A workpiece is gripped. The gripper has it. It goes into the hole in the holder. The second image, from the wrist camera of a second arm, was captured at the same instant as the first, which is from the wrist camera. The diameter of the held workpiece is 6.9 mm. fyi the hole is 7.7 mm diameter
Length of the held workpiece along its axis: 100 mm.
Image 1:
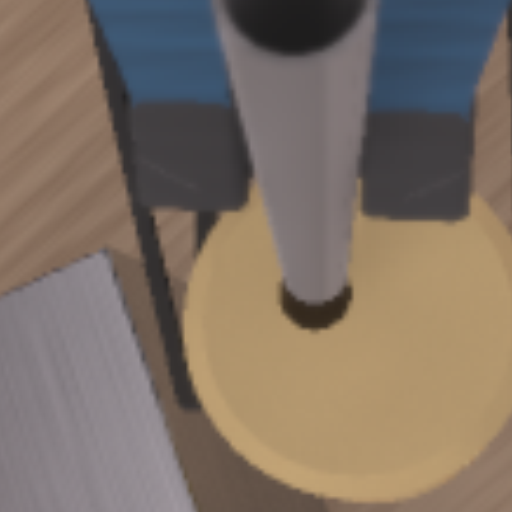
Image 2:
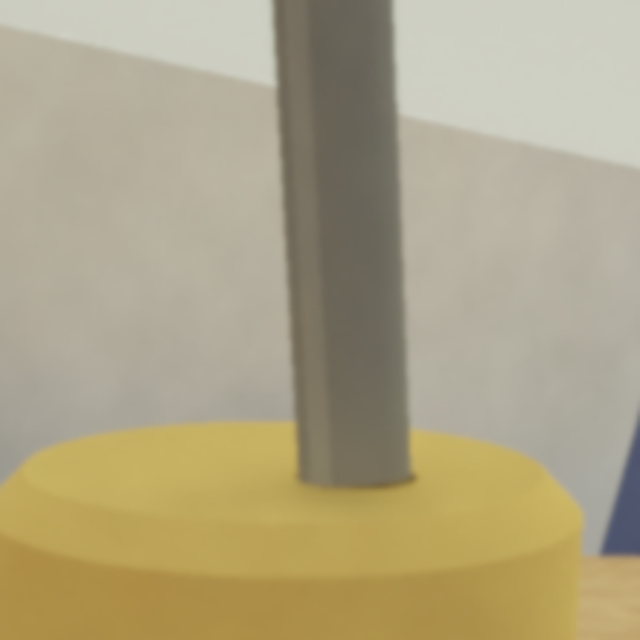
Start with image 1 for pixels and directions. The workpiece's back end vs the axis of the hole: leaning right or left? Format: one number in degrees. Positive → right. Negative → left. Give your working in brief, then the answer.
Leading end at (314, 270)
50 mm back along its center line: (309, 191)
If it were straight, that would be at (268, 161)
The difference has a component of 41.5 px right
At about 13.73 px/mm, that's 41.5 / 13.73 = 3.0 mm
Its back end leans asin(3.0 / 50) = 3° that way, so its leading end points left
Answer: 3
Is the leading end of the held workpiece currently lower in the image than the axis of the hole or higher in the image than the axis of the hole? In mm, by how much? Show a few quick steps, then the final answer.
Leading end at (314, 270), hole at (315, 293)
Gap along the axis ≈ 0.4 mm
Pushed straight in, it lands at (315, 271)
Its miss has a component of 22.3 px up in the image
Scale that way ≈ 9.42 px/mm
Offset = 22.3 / 9.42 = 2.4 mm
Answer: 2.4 mm higher
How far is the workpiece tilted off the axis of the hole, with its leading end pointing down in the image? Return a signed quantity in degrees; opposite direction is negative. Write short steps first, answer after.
Leading end at (314, 270)
50 mm back along its center line: (309, 191)
If it were straight, that would be at (268, 161)
The difference has a component of 29.4 px down in the image
At about 13.47 px/mm, that's 29.4 / 13.47 = 2.2 mm
Its back end leans asin(2.2 / 50) = 3° that way, so its leading end points up in the image
Answer: -3
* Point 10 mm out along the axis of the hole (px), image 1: (308, 279)
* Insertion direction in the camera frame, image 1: [0.00, 0.24, 0.97]
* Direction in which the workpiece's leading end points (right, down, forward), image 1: [-0.06, 0.20, 0.98]
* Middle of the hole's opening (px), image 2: (355, 476)
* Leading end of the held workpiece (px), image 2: (354, 477)
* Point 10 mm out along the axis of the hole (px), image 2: (357, 308)
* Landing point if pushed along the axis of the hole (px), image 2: (354, 484)
